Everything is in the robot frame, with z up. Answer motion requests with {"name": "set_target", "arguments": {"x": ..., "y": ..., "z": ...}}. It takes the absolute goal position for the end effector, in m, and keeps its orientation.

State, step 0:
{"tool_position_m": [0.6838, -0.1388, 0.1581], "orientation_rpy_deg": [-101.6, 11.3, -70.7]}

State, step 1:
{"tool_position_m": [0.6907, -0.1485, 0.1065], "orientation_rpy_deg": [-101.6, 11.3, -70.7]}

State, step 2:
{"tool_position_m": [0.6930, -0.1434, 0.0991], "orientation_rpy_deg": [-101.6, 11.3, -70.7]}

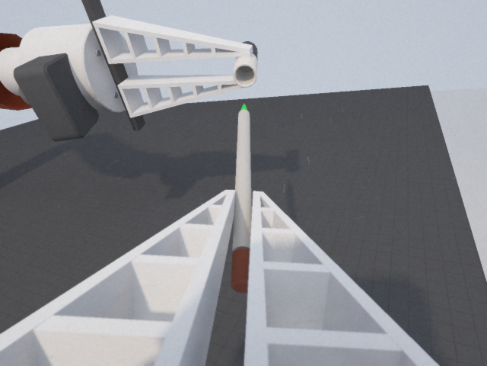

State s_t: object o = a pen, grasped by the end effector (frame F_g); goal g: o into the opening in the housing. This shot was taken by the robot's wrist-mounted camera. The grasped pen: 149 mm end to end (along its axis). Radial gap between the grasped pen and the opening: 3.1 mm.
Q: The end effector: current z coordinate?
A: 0.0991 m
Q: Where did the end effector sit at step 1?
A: [0.6907, -0.1485, 0.1065]
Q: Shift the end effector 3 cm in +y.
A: {"name": "set_target", "arguments": {"x": 0.6930, "y": -0.1134, "z": 0.0991}}
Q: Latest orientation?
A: [-101.6, 11.3, -70.7]
